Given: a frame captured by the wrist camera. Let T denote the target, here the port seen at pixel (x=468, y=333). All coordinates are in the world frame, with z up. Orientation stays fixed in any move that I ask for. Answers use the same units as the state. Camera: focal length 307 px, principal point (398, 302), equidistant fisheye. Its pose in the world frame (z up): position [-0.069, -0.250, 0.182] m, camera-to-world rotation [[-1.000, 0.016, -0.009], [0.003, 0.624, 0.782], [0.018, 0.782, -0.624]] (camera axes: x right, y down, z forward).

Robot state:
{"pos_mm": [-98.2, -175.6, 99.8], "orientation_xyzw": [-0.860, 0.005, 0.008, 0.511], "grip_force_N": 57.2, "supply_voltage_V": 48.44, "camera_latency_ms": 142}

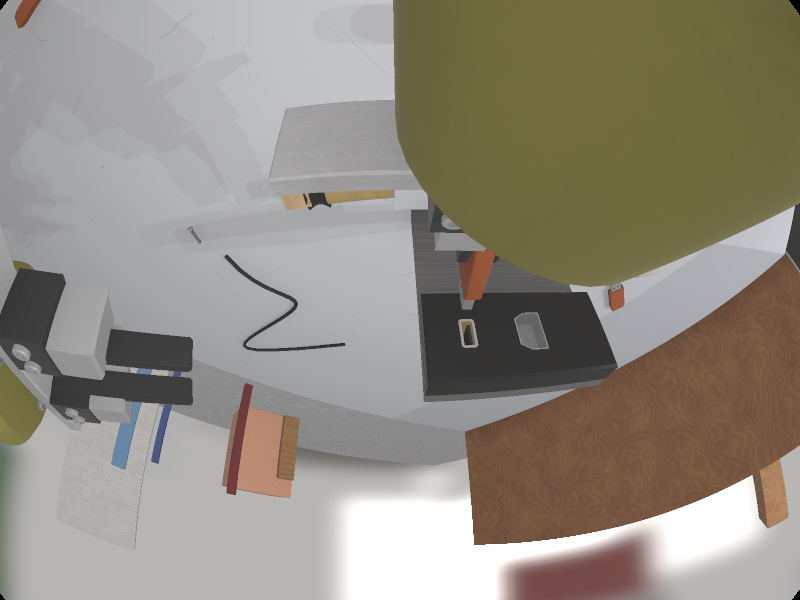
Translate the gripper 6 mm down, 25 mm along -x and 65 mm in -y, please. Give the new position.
[-123.2, -240.6, 93.8]

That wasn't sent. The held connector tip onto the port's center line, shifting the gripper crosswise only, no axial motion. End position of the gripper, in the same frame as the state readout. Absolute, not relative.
[-98.5, -175.6, 113.9]

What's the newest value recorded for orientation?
[-0.860, 0.005, 0.008, 0.511]
